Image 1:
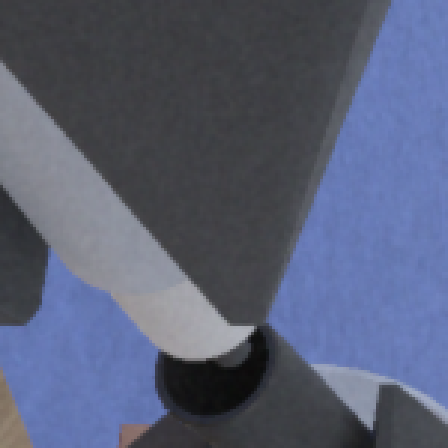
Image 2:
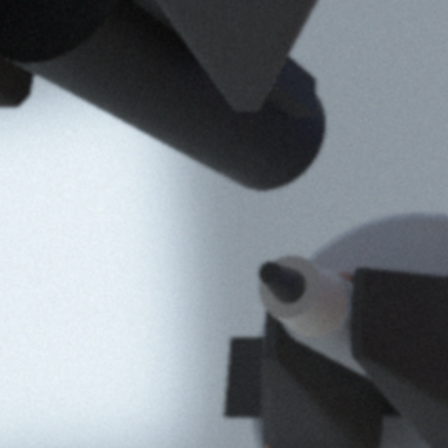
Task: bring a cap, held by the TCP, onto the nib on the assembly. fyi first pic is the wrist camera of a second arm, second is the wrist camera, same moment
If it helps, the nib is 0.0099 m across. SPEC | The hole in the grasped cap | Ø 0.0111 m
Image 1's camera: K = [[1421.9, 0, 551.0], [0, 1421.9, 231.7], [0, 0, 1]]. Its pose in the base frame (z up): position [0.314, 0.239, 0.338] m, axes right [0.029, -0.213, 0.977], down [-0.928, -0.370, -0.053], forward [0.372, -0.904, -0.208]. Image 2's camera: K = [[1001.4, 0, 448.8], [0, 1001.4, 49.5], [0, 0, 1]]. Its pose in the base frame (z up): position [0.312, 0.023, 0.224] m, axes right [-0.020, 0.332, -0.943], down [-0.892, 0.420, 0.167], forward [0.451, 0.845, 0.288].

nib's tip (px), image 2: (268, 272)
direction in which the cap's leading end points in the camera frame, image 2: [0.29, 0.38, 0.88]
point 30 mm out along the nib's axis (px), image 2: (187, 215)

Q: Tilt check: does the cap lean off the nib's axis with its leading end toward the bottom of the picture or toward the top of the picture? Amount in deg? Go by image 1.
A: 1 deg up
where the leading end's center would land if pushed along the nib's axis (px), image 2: (333, 203)
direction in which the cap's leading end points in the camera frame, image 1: [-0.17, -0.42, -0.89]
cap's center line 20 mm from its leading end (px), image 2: (174, 67)
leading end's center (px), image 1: (215, 363)
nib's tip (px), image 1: (230, 349)

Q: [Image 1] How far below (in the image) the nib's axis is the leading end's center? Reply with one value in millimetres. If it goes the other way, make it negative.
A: -9

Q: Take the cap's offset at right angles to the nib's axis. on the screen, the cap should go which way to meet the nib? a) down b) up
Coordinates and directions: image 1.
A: a
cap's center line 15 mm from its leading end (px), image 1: (268, 410)
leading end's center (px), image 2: (272, 133)
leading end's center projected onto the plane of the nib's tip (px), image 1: (138, 243)

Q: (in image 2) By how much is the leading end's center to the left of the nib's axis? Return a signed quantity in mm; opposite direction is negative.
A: -8

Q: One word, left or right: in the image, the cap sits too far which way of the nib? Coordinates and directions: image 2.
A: right

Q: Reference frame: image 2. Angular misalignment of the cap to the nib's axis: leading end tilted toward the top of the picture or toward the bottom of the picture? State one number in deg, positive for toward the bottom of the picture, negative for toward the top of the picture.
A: -1
